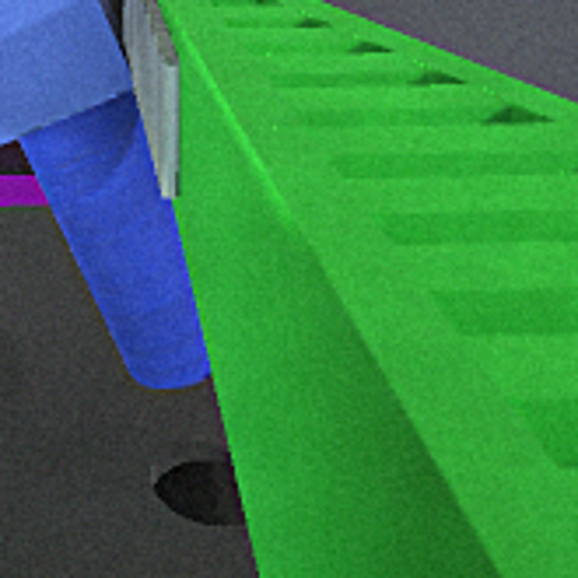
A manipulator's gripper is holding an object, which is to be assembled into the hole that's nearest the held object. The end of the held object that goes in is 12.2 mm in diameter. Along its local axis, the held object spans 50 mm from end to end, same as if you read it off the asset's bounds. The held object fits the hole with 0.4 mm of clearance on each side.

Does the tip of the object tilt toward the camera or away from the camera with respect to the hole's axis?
Away
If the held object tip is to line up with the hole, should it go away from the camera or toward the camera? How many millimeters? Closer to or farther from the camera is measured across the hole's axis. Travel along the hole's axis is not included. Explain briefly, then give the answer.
Tip at (187, 355), hole at (214, 477)
Gap along the axis ≈ 12.5 mm
Pushed straight in, it lands at (186, 464)
Its miss has a component of 10.6 px away from the camera
Scale that way ≈ 6.86 px/mm
Offset = 10.6 / 6.86 = 1.5 mm
Answer: Toward, 1.5 mm
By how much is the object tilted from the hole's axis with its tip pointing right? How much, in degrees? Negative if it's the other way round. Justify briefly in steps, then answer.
Tip at (187, 355)
30 mm back along its center line: (71, 104)
If it were straight, that would be at (190, 76)
The difference has a component of 117.5 px left
At about 10.15 px/mm, that's 117.5 / 10.15 = 11.6 mm
Its rear end leans asin(11.6 / 30) = 23° that way, so its tip points right
Answer: 23
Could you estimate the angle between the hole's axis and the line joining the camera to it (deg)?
52°
